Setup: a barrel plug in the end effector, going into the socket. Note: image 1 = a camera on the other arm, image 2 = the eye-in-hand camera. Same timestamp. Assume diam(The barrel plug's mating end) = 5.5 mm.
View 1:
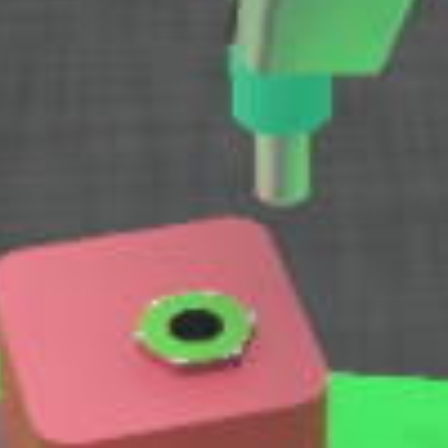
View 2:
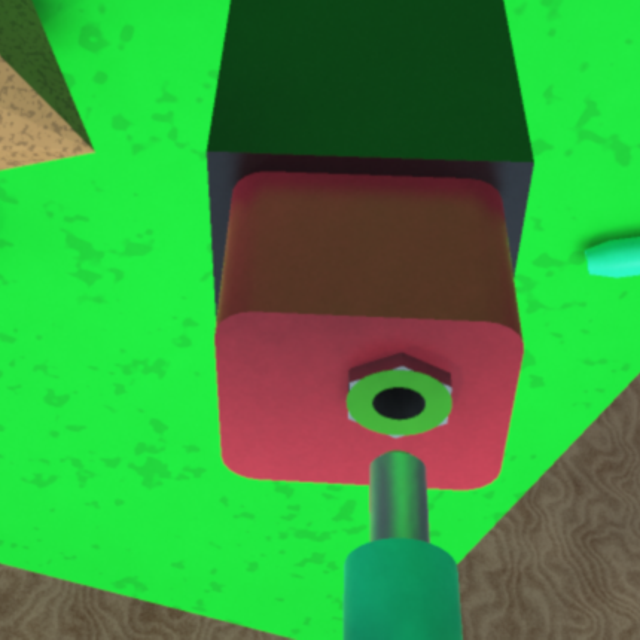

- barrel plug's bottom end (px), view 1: (282, 195)
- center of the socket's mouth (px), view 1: (195, 326)
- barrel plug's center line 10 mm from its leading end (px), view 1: (282, 116)
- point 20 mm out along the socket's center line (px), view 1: (191, 171)
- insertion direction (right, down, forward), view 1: [-0.03, 0.84, 0.54]
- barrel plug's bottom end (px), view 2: (397, 462)
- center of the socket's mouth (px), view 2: (399, 403)
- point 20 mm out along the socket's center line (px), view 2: (405, 572)
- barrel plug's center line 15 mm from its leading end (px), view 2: (401, 613)
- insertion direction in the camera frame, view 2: [0.07, -0.60, 0.80]
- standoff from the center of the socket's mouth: 14.3 mm
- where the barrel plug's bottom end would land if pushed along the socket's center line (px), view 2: (393, 345)
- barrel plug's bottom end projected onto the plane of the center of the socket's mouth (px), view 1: (283, 304)
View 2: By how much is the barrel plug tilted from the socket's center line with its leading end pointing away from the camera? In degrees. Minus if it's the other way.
0
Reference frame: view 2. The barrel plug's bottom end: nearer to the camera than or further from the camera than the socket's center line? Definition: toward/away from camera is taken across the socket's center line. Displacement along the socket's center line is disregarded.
nearer
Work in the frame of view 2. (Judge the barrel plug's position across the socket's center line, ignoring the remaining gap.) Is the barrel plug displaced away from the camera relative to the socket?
No
